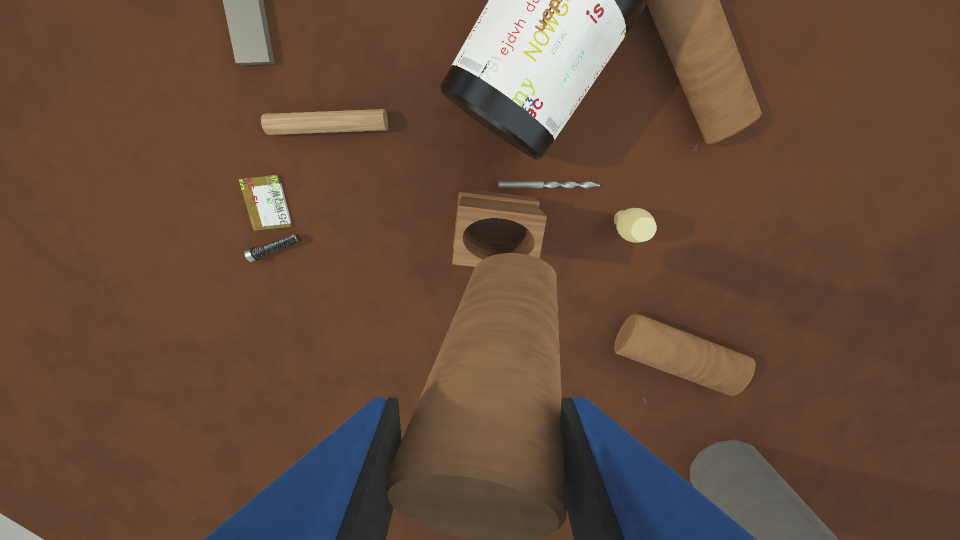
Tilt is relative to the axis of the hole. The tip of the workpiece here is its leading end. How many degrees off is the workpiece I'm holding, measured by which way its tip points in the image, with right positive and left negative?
9°
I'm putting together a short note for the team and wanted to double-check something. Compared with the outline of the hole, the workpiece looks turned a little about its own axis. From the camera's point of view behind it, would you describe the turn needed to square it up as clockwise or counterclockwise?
Clockwise
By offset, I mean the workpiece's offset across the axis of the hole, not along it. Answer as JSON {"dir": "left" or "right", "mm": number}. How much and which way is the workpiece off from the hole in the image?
{"dir": "right", "mm": 4.1}
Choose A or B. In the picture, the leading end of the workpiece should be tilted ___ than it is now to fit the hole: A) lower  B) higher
A
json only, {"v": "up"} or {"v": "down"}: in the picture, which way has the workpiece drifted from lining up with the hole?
{"v": "down"}
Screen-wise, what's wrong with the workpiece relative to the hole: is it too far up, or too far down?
It's too far down on the screen.
